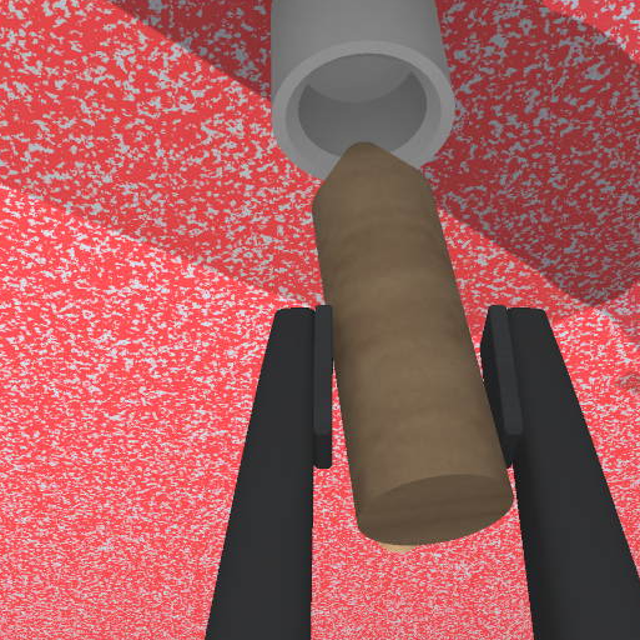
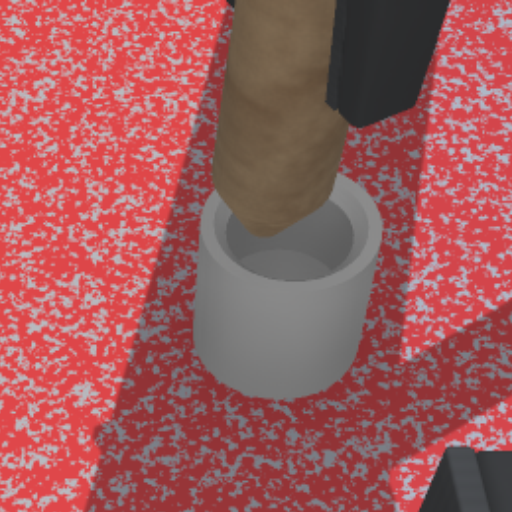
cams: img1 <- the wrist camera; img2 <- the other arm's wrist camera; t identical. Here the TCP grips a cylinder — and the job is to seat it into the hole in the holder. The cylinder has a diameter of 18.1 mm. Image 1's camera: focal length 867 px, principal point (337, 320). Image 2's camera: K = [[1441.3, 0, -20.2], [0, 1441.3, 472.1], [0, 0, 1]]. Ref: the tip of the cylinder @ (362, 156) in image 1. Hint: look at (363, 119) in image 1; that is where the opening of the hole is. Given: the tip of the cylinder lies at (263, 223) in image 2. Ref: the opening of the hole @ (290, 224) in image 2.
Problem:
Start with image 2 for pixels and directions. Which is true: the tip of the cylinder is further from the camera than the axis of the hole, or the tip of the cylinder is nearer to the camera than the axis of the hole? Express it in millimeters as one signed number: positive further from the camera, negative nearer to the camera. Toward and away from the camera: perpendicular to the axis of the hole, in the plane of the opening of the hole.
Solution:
-3

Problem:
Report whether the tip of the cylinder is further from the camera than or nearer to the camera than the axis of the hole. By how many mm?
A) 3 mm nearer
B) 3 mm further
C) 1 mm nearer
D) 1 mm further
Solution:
A

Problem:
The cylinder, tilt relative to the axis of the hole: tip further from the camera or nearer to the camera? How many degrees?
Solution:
3° further

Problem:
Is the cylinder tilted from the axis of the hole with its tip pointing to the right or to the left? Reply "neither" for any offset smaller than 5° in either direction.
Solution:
neither

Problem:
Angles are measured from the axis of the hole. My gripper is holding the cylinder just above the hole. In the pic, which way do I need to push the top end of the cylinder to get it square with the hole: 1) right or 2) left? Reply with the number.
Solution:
2

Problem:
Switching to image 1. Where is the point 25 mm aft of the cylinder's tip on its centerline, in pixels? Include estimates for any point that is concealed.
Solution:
(387, 277)

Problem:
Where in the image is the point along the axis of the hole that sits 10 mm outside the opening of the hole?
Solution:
(368, 164)

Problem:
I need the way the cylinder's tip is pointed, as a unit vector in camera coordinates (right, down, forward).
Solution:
[-0.12, -0.79, 0.60]

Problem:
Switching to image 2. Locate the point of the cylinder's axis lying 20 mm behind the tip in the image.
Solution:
(281, 130)

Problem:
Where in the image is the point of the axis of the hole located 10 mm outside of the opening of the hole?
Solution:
(297, 177)

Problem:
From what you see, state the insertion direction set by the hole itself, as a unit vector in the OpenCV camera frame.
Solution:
[0.08, 0.56, 0.82]

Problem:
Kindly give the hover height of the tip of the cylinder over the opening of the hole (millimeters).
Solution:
3

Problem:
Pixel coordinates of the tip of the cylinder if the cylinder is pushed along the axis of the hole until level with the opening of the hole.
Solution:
(261, 235)

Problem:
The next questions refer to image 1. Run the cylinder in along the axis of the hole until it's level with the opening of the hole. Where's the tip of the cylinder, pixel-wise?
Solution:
(361, 144)
